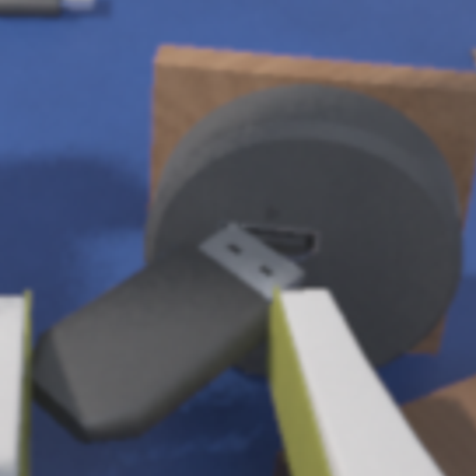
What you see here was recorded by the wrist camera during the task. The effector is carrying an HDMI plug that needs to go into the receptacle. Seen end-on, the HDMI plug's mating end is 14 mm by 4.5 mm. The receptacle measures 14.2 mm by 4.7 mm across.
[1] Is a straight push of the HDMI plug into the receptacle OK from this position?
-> No. Swing the HDMI plug's back end 34 deg right and 7 deg to the near side, pivoting on its tip. Twist it 8 deg counterclockwise, as seen from its back end. Then push it straight in.
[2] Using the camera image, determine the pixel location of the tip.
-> [266, 257]
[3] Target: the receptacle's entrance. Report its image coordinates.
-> [268, 241]
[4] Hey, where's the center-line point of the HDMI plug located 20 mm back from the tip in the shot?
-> [174, 324]
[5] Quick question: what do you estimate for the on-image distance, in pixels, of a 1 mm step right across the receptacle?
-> 6.6
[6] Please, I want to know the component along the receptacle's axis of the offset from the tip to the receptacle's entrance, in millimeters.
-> 3.9 mm
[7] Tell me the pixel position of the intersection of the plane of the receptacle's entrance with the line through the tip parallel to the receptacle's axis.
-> [268, 242]
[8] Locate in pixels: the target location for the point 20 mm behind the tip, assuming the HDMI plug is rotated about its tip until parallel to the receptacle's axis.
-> [253, 341]
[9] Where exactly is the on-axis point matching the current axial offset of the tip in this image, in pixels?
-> [266, 256]
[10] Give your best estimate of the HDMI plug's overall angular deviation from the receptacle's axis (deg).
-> 35 deg
